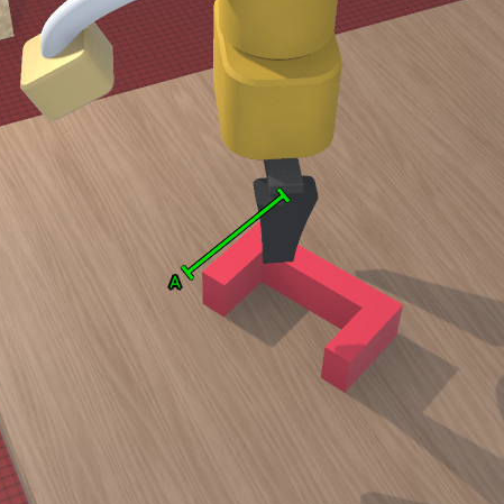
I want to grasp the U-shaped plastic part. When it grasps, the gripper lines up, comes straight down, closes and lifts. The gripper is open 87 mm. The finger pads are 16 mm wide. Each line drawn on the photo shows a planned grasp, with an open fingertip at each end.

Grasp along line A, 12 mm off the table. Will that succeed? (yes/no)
no
